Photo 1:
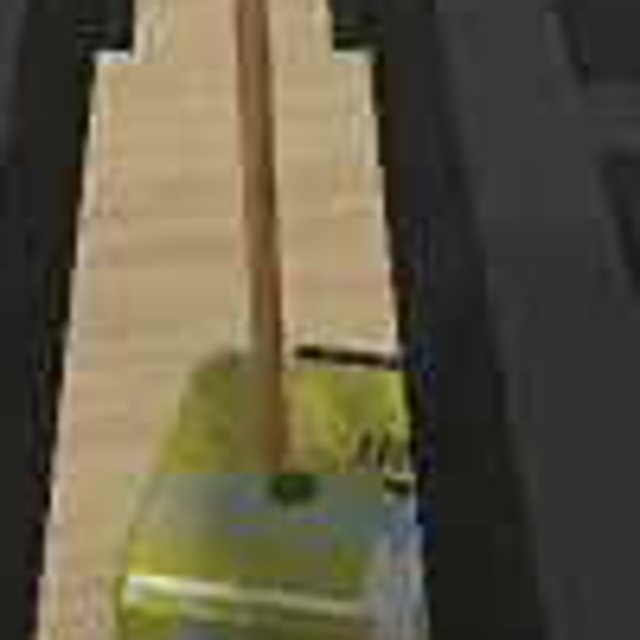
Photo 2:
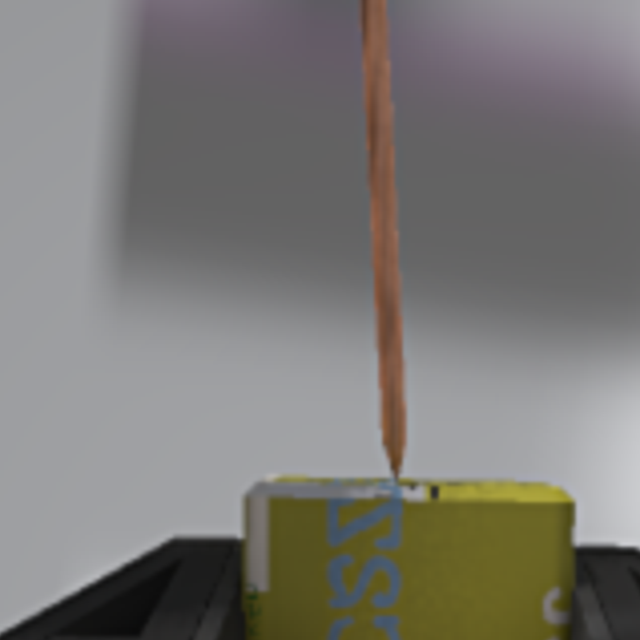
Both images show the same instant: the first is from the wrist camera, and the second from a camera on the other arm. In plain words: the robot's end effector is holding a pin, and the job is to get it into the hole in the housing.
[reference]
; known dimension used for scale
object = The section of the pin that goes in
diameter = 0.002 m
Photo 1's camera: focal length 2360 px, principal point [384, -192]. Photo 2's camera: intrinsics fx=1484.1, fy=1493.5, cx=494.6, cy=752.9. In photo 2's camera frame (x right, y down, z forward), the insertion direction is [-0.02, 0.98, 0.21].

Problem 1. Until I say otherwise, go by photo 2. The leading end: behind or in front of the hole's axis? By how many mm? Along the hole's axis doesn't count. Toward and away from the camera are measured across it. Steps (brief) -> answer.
Photo 2: leading end at [396, 479], hole at [394, 481]
Photo 1: leading end at [274, 478], hole at [292, 485]
Let g be the gap along the axis, d the offset away from photo 2's camera, and s the offset to the right in photo 2
s ≈ 0.2 mm
In photo 2 it looks 0.2 mm out along the axis: 1.0 g + 0.03 d = 0.2
In photo 1 it looks -1.1 mm across the axis (right is positive): -0.97 d + 0.24 s = -1.1
Solving: g = 0.2 mm, d = 1.2 mm
So: behind, 1.2 mm
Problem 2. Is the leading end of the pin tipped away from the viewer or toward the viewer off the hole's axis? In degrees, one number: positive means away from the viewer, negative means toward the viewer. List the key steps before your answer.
If it were straight, the pin would be seen about 88° from end-on
It's seen about 89° from end-on
Its tail end leans 89 - 88 = 1° away from the viewer, so its leading end points toward the viewer
So: -1
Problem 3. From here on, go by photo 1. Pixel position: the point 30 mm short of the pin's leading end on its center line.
[254, 70]
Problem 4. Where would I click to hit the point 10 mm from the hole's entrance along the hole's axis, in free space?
[291, 352]
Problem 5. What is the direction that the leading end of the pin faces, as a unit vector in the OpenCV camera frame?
[0.02, 0.88, 0.47]
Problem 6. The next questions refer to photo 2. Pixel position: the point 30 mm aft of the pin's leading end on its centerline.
[376, 60]
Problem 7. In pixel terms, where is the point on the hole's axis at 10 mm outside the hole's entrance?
[395, 345]
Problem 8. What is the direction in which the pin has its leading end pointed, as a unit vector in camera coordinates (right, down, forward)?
[0.04, 0.98, 0.20]
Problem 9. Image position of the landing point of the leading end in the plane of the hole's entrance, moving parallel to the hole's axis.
[396, 481]
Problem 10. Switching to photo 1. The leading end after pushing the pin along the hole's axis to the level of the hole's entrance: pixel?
[274, 480]
